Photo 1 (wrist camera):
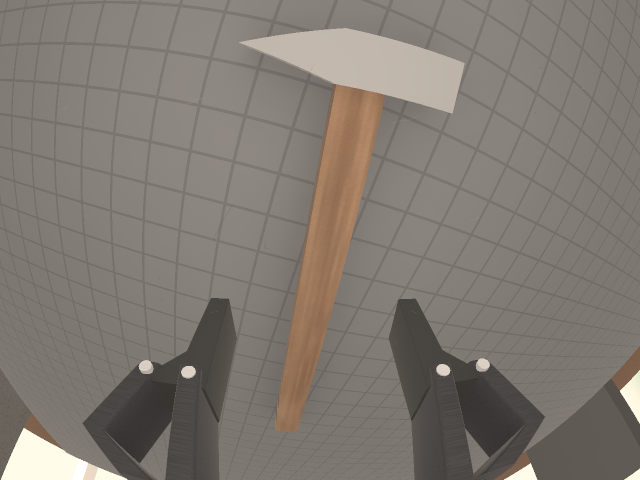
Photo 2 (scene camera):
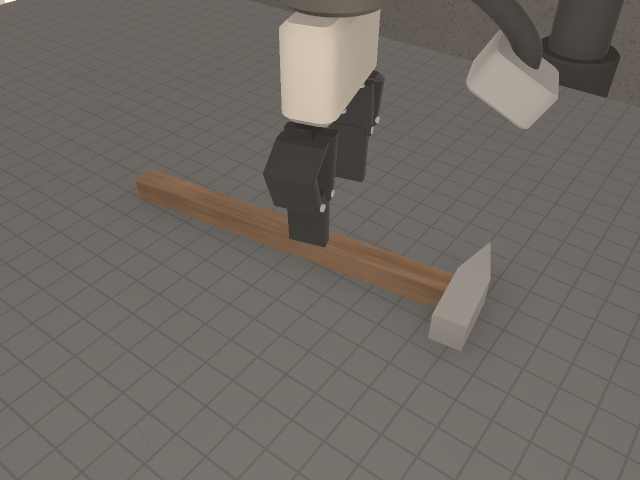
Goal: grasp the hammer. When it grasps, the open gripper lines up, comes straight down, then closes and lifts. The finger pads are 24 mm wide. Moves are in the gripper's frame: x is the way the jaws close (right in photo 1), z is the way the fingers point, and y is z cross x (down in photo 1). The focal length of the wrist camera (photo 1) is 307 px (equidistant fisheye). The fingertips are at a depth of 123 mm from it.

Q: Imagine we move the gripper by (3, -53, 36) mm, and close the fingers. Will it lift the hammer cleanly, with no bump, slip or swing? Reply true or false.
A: true

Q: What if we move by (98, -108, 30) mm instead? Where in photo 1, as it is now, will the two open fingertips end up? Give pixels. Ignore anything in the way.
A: (477, 58) and (580, 93)

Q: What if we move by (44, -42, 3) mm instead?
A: (346, 227) and (507, 231)

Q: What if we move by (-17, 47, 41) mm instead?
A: (229, 327) and (338, 329)

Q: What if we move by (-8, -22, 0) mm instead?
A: (205, 277) and (382, 279)

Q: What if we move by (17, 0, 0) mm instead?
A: (272, 321) and (429, 318)

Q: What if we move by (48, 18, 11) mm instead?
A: (342, 332) and (466, 325)
